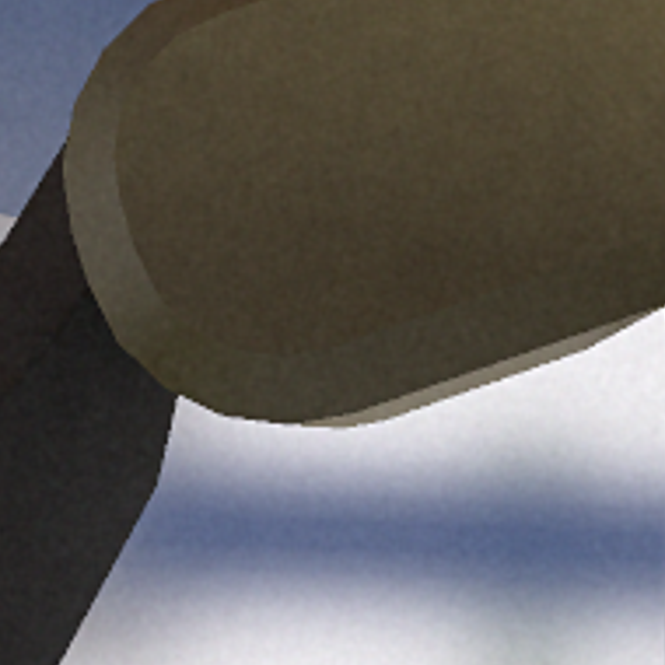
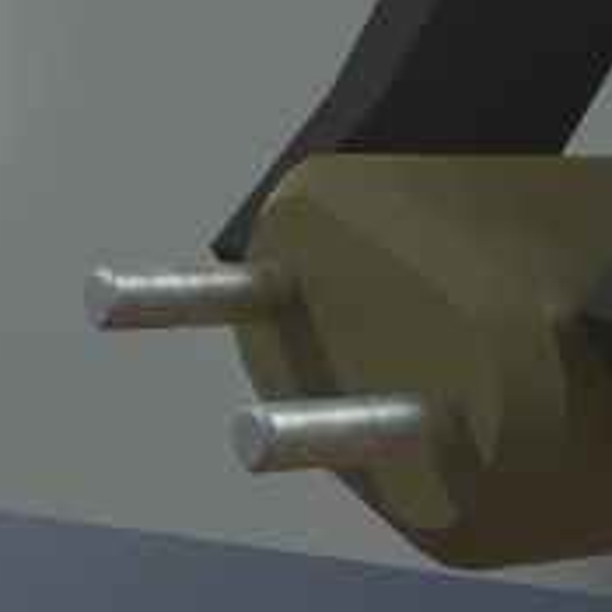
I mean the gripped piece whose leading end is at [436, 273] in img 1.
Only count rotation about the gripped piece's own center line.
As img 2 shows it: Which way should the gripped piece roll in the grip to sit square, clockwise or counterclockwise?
Counterclockwise
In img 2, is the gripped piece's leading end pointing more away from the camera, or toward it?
Toward
